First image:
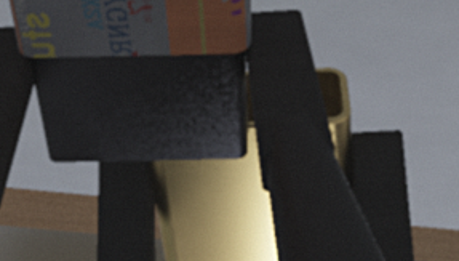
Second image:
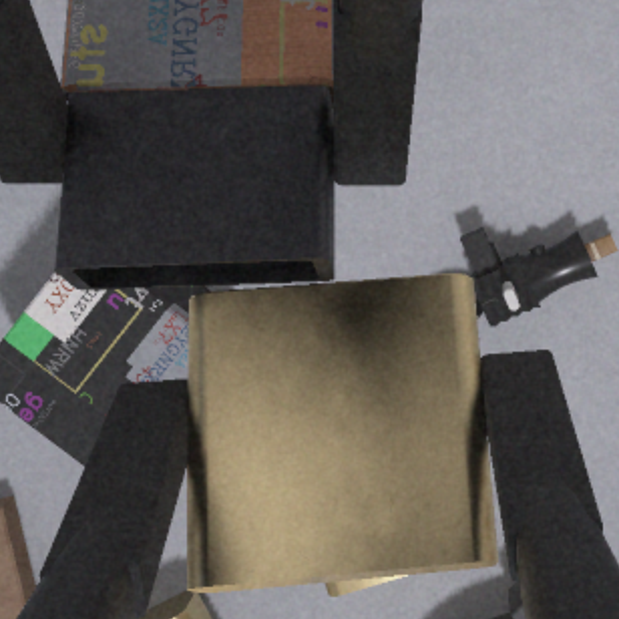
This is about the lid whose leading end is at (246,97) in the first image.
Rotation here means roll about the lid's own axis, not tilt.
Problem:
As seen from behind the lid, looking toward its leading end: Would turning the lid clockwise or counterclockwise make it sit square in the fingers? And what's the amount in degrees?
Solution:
0 degrees
